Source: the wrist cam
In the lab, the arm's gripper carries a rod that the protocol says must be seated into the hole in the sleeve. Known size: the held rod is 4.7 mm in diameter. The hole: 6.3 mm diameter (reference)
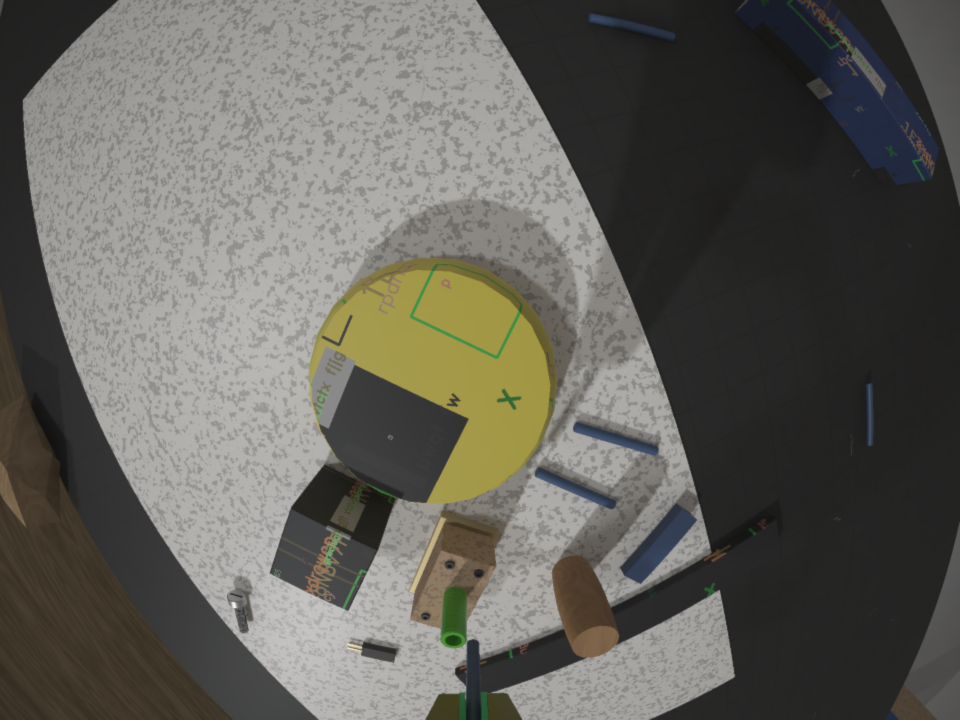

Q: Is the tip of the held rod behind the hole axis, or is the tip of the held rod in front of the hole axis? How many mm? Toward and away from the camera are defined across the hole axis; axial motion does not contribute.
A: in front, 0.3 mm

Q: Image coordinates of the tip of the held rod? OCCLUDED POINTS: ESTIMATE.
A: (473, 642)

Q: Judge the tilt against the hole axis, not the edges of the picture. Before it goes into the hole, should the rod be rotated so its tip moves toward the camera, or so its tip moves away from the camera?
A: It should be rotated so its tip moves toward the camera.

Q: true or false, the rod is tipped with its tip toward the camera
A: false

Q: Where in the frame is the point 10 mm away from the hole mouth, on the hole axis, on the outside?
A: (452, 659)

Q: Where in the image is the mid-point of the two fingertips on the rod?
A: (473, 700)

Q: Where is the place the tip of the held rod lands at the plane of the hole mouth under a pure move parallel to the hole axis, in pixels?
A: (473, 640)
